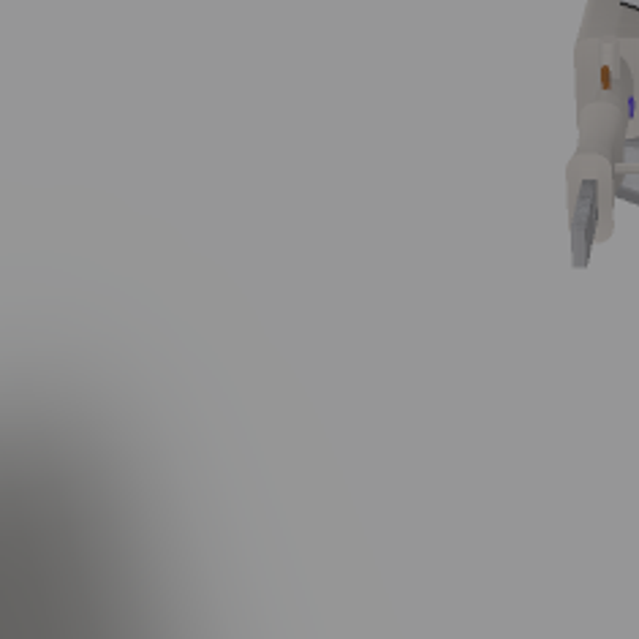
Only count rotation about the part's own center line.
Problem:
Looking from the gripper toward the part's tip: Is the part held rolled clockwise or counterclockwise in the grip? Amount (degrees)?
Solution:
clockwise, 18 deg
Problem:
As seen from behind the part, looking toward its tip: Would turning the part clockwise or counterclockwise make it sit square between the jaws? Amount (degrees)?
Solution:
counterclockwise, 18 deg
